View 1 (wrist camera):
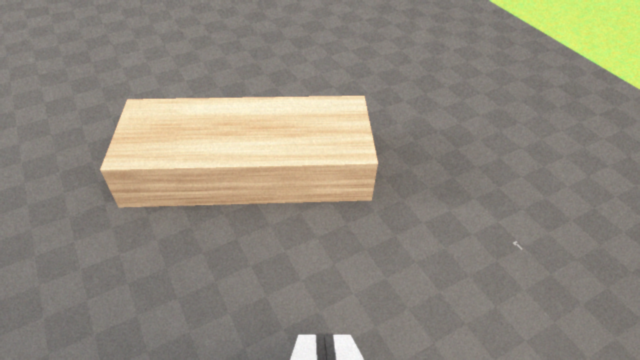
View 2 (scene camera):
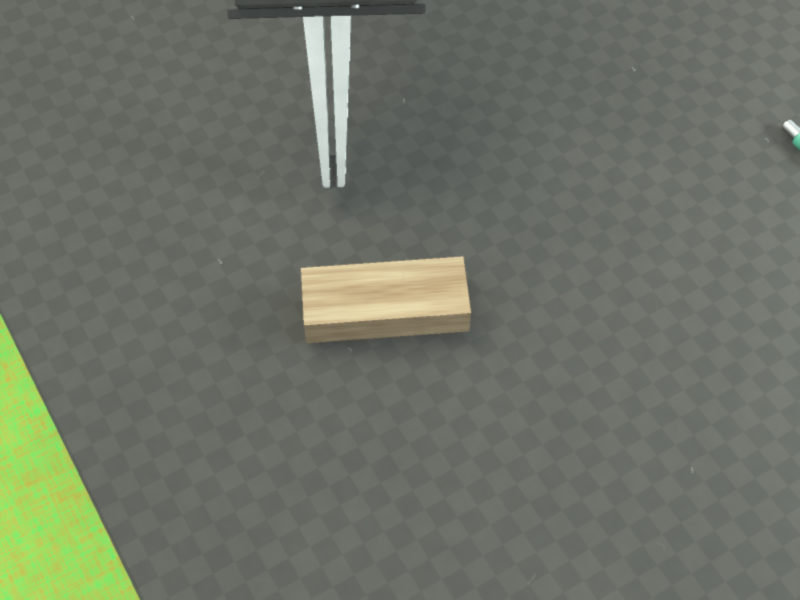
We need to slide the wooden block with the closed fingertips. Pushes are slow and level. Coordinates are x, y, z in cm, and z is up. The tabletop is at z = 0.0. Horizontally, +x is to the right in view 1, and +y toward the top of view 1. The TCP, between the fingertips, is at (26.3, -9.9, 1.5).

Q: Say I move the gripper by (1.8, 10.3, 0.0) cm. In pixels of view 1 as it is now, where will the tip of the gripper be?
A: (363, 110)

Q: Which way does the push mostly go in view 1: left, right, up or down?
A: up

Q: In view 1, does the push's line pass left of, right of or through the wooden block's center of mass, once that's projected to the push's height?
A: Right of it

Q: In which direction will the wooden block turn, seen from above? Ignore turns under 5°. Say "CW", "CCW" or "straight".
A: CCW
